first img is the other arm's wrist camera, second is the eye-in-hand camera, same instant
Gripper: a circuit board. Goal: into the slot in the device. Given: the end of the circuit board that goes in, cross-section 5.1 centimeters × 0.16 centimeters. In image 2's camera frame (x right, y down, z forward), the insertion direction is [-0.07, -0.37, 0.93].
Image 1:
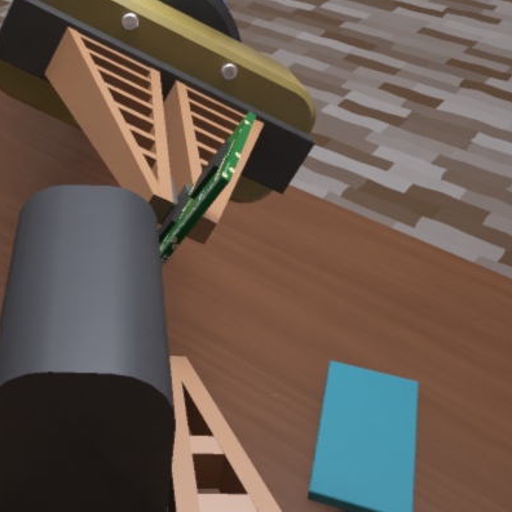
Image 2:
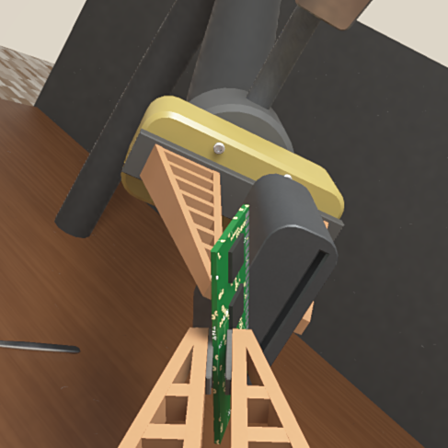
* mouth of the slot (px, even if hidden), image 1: x=52, y=330
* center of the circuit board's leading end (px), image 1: x=144, y=281
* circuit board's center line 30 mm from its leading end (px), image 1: x=182, y=204
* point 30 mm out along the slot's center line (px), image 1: x=62, y=231
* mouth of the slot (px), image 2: x=279, y=322
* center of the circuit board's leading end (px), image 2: x=246, y=290
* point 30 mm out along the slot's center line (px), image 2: x=295, y=396
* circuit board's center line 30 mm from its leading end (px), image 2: x=215, y=352
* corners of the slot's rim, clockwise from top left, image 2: x=320, y=252, x=326, y=255, x=242, y=386, x=236, y=384
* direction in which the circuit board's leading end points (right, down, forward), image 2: [0.24, -0.29, 0.93]
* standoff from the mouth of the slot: 4.4 mm
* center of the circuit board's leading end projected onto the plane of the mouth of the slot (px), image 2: x=244, y=282
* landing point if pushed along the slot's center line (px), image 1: x=145, y=297
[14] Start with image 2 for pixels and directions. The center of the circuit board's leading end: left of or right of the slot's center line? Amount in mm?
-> left, 7.8 mm
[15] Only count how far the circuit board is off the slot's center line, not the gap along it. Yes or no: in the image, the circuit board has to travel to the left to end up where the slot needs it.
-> No
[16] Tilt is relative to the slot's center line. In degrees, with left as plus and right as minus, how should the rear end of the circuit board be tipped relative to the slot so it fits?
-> -17°
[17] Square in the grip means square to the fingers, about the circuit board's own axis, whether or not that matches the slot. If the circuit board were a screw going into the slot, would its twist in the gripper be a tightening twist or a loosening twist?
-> It would be a loosening twist of 3 degrees.
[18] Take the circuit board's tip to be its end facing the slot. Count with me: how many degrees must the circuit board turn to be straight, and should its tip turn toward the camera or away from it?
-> 7 degrees, toward the camera.
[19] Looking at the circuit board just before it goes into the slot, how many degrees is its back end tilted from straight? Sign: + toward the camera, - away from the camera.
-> +7°
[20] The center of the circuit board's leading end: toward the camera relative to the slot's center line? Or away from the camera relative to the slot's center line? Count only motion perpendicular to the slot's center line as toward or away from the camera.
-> toward
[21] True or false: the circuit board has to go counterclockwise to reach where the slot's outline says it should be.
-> False.
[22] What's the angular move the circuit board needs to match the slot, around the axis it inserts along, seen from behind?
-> 28 degrees clockwise
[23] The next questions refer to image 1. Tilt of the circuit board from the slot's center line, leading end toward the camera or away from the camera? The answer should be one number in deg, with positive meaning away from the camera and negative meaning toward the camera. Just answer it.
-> -5
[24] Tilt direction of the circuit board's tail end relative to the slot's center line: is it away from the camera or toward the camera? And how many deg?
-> away, 5°
